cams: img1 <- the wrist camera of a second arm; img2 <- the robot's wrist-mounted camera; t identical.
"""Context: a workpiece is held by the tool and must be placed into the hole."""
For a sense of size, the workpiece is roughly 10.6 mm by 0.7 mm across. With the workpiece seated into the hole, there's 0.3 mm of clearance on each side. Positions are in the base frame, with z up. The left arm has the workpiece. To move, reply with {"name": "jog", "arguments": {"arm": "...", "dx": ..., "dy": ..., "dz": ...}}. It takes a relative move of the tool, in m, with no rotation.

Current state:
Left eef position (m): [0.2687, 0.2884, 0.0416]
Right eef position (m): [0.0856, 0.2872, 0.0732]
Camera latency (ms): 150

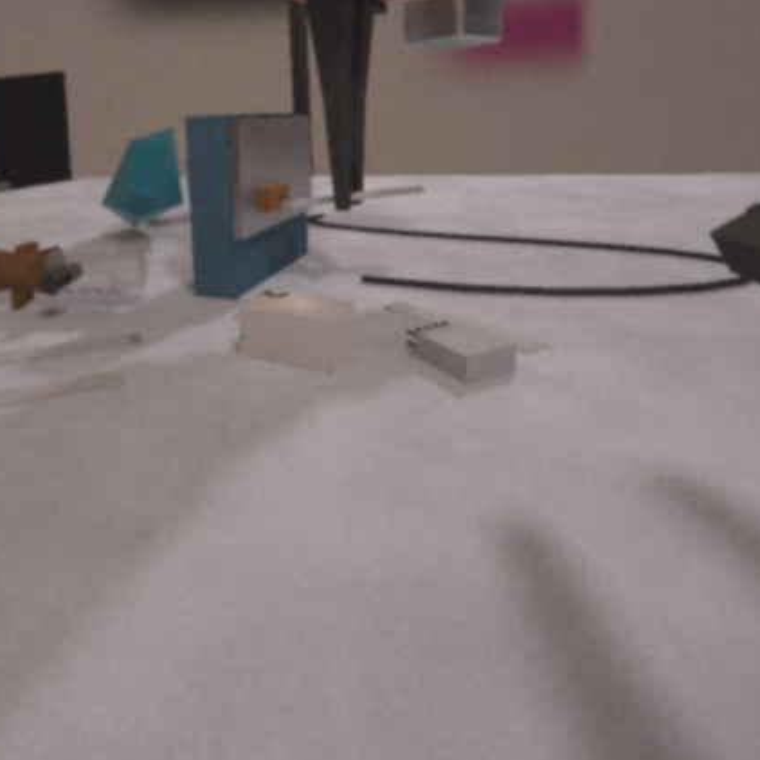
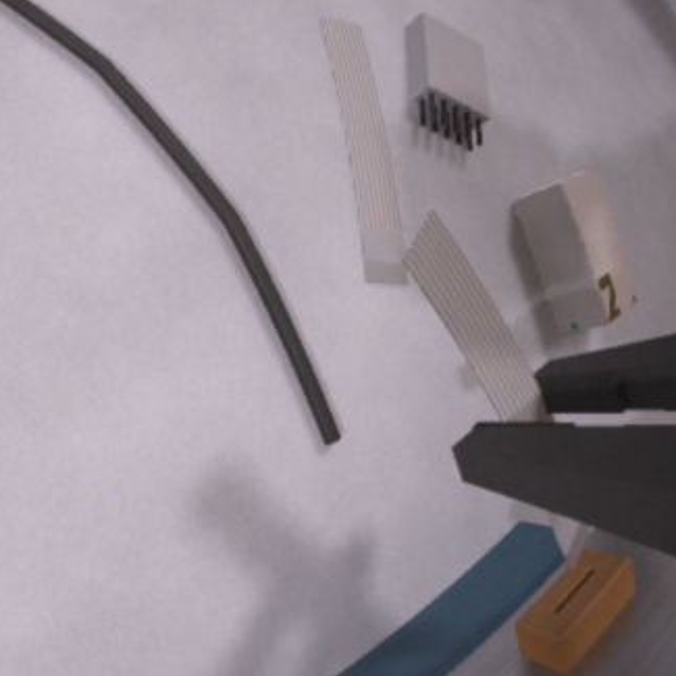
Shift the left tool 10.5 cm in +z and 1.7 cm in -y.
{"name": "jog", "arguments": {"arm": "left", "dx": 0.0000, "dy": -0.0170, "dz": 0.1050}}

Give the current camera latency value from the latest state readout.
150 ms
